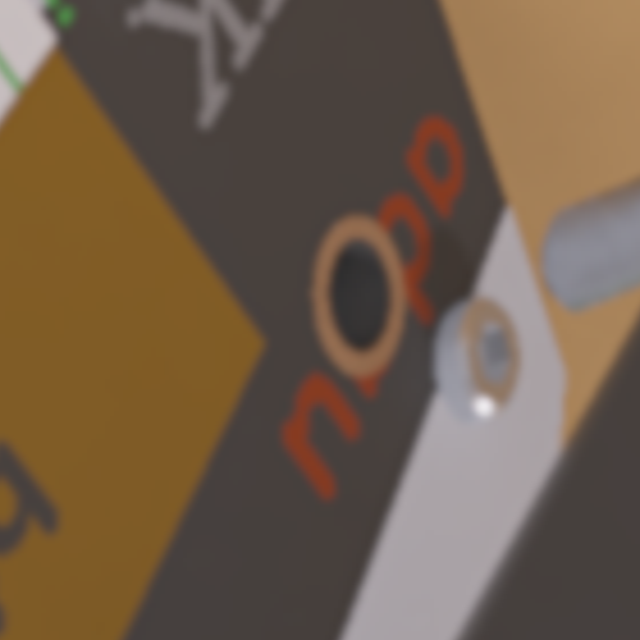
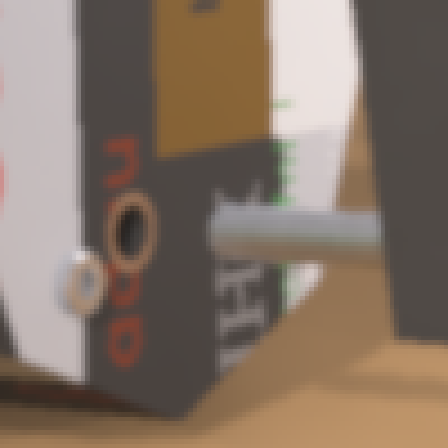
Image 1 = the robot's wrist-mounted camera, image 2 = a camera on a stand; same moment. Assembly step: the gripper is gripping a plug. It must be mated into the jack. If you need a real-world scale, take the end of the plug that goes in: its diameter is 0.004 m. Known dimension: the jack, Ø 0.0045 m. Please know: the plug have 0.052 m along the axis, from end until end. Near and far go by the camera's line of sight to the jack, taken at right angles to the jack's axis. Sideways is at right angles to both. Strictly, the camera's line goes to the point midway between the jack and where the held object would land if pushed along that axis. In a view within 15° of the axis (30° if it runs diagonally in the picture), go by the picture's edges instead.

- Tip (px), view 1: (559,264)
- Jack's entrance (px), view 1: (359,294)
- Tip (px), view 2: (219,230)
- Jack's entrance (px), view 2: (131,232)
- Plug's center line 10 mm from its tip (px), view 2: (332,238)
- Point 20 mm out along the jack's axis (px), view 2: (353,247)
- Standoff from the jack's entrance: 9.3 mm
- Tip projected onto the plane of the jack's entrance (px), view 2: (117,223)
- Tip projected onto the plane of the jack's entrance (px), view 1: (372,342)
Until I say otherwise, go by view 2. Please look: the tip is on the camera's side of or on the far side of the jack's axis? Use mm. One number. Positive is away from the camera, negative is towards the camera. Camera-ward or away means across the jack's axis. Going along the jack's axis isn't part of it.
-1.9
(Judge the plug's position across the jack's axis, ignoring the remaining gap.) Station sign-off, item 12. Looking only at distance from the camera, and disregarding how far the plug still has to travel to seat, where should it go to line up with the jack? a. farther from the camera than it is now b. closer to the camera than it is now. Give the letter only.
a
